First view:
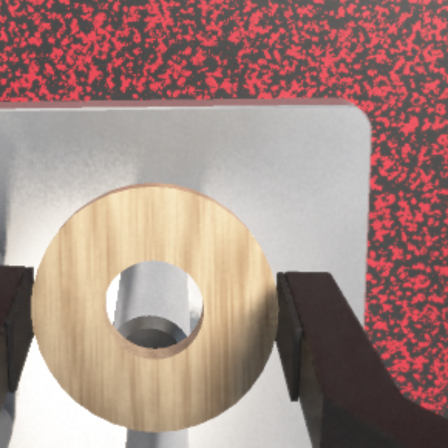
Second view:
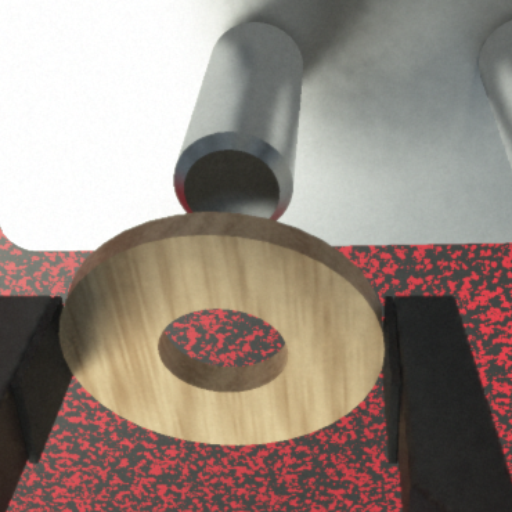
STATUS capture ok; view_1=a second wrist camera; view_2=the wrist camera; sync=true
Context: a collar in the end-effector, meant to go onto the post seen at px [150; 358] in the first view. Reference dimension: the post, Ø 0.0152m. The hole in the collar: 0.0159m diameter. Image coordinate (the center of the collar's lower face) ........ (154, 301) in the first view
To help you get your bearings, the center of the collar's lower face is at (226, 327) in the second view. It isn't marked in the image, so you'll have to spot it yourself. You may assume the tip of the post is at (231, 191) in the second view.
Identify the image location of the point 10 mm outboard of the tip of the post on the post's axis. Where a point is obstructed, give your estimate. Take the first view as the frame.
(148, 393)
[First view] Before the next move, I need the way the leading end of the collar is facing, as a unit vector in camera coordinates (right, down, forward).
[0.05, -0.02, 1.00]
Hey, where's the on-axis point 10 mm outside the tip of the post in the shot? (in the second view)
(222, 237)
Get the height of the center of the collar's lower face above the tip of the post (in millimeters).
7.6 mm
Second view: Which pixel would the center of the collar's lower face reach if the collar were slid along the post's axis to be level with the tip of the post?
(232, 289)
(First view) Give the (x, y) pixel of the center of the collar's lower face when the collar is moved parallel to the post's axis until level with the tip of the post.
(155, 279)
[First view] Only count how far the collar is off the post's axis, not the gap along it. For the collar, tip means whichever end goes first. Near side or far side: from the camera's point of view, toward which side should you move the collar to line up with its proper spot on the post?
Far side
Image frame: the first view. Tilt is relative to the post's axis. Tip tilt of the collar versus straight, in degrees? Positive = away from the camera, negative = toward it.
+9°
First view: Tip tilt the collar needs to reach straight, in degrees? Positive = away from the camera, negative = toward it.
-9°
